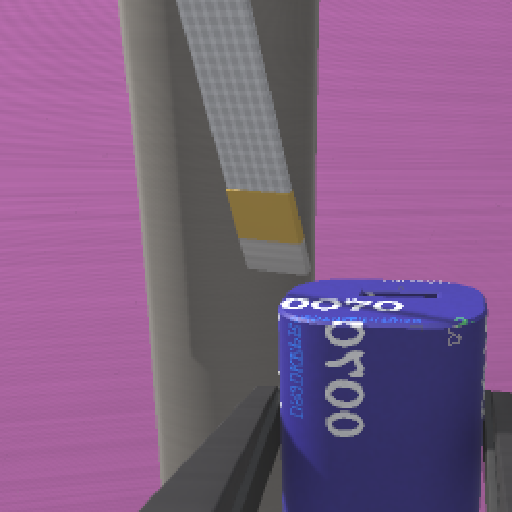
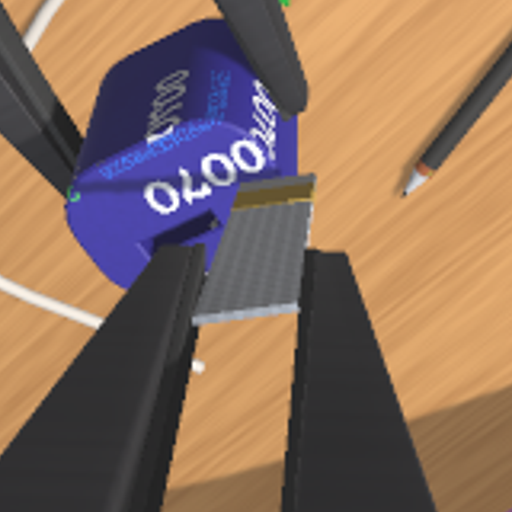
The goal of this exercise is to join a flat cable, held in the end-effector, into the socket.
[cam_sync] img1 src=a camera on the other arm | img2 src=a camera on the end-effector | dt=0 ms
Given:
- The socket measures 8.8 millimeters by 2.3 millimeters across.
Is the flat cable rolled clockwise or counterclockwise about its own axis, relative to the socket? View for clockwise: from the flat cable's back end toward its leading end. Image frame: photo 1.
clockwise
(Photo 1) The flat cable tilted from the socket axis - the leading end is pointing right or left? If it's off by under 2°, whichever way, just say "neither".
right
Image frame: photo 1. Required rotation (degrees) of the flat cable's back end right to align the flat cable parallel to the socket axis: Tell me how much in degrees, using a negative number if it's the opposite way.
+9.5
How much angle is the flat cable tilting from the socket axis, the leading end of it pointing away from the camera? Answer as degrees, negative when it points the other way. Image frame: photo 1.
+16.7
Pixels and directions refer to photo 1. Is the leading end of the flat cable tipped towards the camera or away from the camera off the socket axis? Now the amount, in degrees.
16.7° away
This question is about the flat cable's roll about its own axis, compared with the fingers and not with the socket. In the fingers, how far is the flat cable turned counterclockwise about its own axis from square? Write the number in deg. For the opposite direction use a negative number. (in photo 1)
+10.3
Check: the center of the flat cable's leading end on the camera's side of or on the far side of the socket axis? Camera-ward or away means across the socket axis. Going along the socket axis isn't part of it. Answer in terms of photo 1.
camera's side
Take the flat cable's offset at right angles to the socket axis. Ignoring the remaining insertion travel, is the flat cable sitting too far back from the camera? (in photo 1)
No.
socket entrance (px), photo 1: [400, 293]
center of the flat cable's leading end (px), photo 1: [278, 269]
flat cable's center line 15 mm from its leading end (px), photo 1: [248, 145]
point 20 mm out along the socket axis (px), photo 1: [402, 119]
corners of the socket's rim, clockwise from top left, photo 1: [363, 290], [437, 292], [437, 297], [361, 295]
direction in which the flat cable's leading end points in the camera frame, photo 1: [0.10, 0.85, 0.53]
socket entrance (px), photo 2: [179, 235]
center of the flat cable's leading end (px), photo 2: [278, 183]
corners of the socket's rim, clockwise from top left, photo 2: [138, 244], [209, 211], [220, 226], [150, 259]
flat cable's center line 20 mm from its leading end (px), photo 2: [264, 239]
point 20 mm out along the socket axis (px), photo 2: [159, 361]
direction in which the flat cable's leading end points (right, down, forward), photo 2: [0.01, -0.17, 0.99]
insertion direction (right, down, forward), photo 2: [-0.02, -0.48, 0.88]
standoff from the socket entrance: 3.2 mm
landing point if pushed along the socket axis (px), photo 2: [279, 166]
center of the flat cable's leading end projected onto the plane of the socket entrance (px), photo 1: [279, 296]
